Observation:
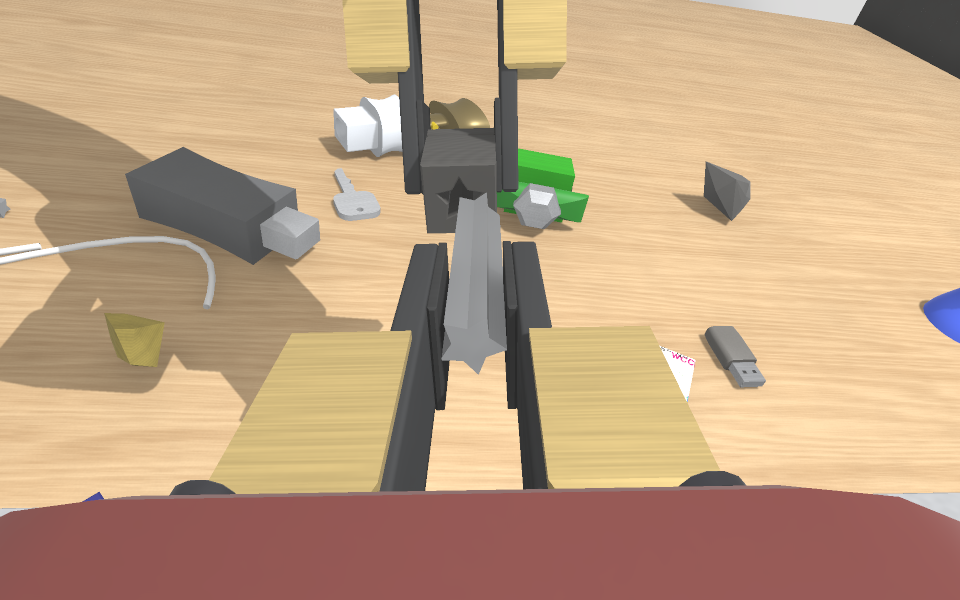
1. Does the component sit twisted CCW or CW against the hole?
It sits twisted 27° CW.

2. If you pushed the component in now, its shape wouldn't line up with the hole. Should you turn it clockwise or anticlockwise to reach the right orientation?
Turn it anticlockwise.

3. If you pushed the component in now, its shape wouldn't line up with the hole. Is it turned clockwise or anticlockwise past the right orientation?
It's turned clockwise past it.

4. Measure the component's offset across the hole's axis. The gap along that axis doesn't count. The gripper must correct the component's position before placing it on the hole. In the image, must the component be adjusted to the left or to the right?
To the left

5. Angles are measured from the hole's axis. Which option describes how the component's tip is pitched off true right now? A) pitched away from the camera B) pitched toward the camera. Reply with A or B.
A
